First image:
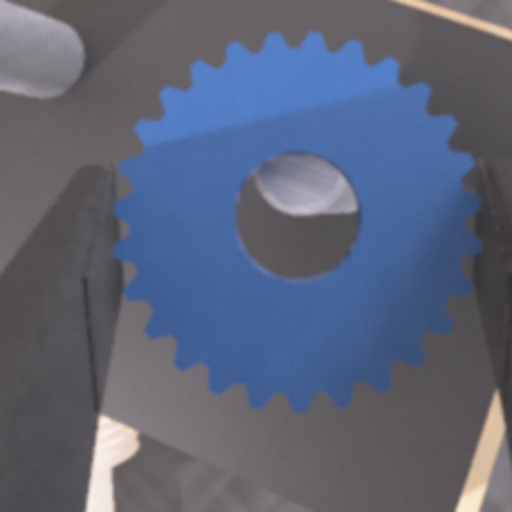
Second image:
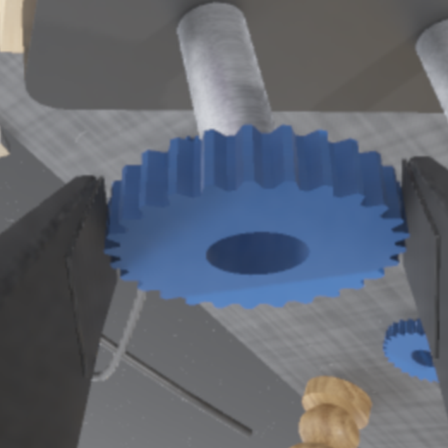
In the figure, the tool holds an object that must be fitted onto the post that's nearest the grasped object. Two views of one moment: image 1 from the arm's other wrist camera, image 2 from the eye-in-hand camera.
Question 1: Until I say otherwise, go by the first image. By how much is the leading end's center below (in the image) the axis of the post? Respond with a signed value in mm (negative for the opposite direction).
5.8

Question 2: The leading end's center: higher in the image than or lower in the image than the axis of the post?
lower

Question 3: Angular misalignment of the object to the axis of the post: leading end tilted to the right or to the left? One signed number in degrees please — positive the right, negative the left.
-10.7

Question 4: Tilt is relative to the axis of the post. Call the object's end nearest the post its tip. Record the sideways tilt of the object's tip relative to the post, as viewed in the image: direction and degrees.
Left, 10.7°

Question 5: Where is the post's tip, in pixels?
(299, 163)

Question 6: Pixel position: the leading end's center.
(297, 216)

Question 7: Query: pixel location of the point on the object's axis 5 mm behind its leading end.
(297, 216)

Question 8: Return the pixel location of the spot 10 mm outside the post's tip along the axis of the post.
(282, 160)

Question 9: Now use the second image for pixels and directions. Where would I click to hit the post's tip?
(254, 197)

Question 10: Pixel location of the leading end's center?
(255, 203)

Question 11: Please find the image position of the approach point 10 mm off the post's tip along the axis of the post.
(270, 261)

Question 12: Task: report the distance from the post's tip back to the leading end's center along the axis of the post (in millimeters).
4.0 mm

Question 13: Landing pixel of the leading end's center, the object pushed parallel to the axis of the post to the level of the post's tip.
(249, 177)

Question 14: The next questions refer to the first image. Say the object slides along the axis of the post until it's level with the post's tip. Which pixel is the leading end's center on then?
(303, 215)

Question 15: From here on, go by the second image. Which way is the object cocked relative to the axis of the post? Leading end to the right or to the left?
right

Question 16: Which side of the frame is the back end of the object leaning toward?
Left

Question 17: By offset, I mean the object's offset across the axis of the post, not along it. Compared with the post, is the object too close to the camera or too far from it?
Too close

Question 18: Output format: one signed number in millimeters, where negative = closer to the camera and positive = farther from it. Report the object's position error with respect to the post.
-5.9
